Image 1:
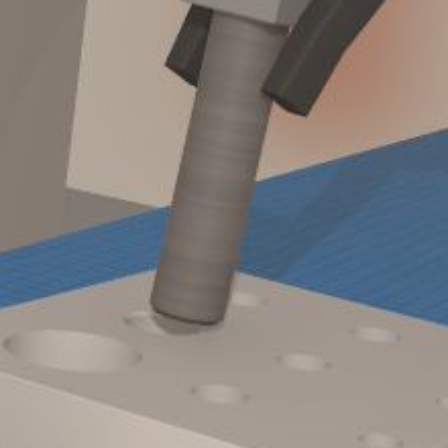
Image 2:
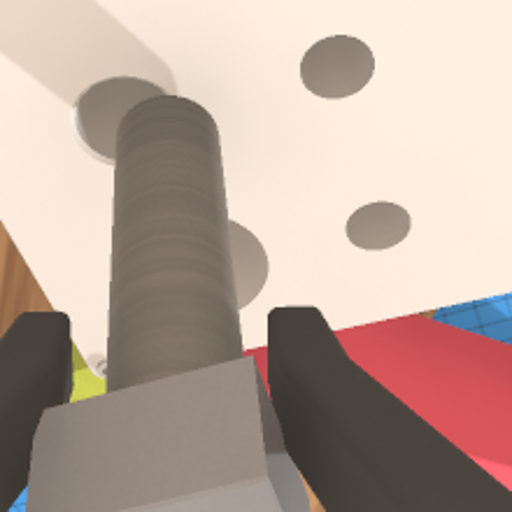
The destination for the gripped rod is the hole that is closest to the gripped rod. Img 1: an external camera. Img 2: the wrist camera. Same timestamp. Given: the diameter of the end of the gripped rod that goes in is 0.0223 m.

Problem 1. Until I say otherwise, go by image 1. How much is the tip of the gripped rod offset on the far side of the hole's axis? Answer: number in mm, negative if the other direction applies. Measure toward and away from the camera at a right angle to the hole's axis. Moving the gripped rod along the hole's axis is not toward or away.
-6.8
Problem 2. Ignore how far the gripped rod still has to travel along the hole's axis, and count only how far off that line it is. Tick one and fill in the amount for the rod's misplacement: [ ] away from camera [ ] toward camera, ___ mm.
Toward camera, 6.8 mm
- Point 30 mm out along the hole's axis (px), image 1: (176, 224)
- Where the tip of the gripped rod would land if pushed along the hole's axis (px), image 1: (183, 331)
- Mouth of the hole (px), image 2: (126, 123)
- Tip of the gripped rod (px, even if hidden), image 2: (167, 136)
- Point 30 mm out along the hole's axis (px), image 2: (120, 213)
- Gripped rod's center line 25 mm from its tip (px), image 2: (170, 202)
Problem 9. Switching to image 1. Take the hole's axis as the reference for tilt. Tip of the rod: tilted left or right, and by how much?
Left by 5°
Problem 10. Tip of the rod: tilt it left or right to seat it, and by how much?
Right by 5°
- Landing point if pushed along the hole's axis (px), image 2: (167, 124)
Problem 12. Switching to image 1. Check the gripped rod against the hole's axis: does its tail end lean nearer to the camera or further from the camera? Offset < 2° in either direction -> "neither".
Further
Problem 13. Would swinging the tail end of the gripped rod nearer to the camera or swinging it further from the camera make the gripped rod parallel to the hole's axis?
Nearer
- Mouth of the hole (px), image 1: (163, 322)
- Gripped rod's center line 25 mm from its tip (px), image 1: (203, 233)
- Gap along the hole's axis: 4.7 mm
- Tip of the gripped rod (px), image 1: (185, 316)
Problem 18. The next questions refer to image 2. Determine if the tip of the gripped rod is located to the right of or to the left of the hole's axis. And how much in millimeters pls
9.1 mm right
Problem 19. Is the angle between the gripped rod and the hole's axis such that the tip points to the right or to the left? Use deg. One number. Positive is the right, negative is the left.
-1
